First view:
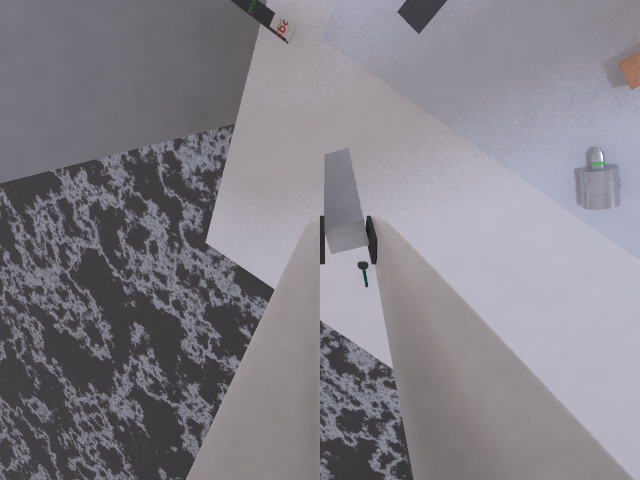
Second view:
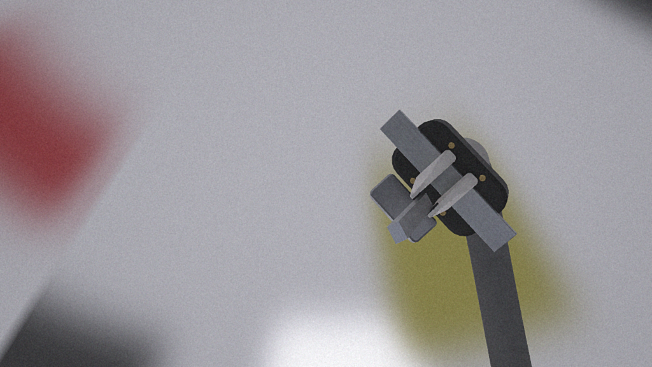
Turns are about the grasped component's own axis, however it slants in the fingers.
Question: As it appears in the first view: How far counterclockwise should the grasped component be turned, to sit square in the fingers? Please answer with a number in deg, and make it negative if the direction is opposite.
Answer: -15.4
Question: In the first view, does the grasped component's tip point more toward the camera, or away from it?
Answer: Away
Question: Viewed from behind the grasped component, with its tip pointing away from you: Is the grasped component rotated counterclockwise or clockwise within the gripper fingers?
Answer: Counterclockwise
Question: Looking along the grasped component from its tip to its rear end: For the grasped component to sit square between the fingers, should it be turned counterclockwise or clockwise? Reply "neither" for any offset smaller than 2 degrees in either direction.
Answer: Counterclockwise
